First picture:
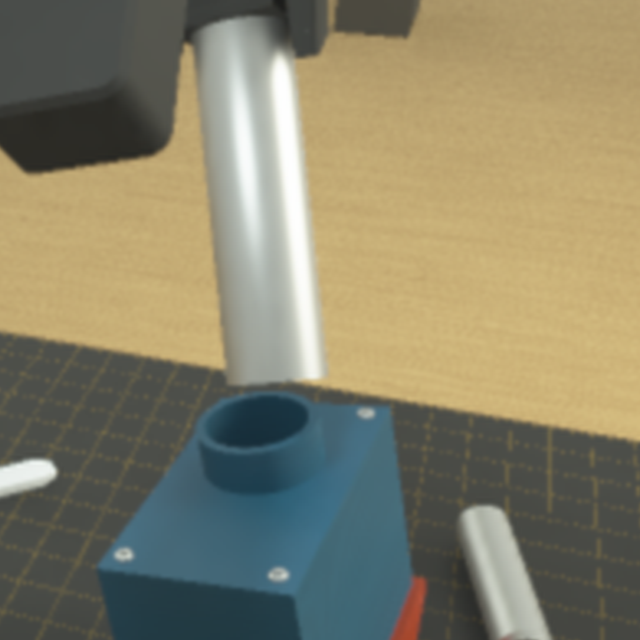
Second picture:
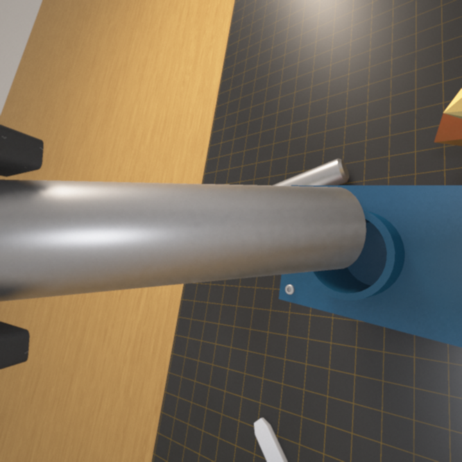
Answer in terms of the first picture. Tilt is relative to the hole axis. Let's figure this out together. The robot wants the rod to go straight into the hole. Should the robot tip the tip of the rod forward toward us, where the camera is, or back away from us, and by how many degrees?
Back away from us, 27 degrees.
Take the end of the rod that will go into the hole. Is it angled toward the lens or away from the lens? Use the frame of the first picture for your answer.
Toward the lens
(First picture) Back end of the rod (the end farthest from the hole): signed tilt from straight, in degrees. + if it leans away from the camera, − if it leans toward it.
27°
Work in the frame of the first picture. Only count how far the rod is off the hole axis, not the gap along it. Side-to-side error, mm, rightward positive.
7.2 mm
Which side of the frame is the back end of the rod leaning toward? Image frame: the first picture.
Right
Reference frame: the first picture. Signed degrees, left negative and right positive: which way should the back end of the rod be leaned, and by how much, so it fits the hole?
-4°
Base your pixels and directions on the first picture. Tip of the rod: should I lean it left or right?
Right.
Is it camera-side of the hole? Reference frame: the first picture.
Yes.
